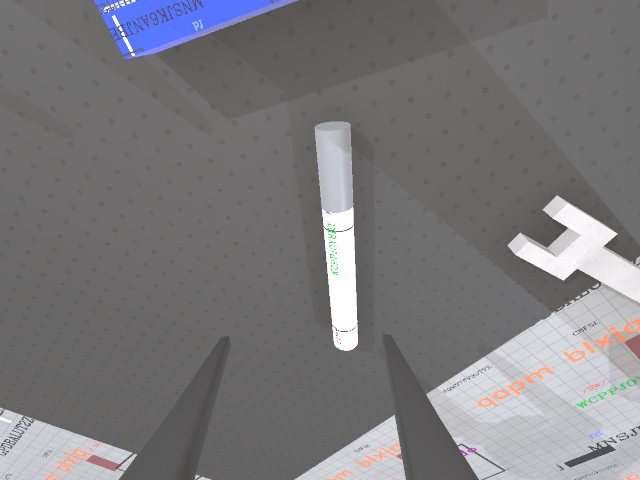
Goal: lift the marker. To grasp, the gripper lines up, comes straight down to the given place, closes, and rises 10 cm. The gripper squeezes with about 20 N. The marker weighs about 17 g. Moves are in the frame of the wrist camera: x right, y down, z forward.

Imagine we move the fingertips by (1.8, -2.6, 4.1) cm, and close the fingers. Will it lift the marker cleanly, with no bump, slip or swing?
No.

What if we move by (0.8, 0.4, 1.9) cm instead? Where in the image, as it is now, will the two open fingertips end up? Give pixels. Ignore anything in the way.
(258, 336) and (392, 334)

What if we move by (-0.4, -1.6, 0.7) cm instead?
(224, 299) and (369, 297)
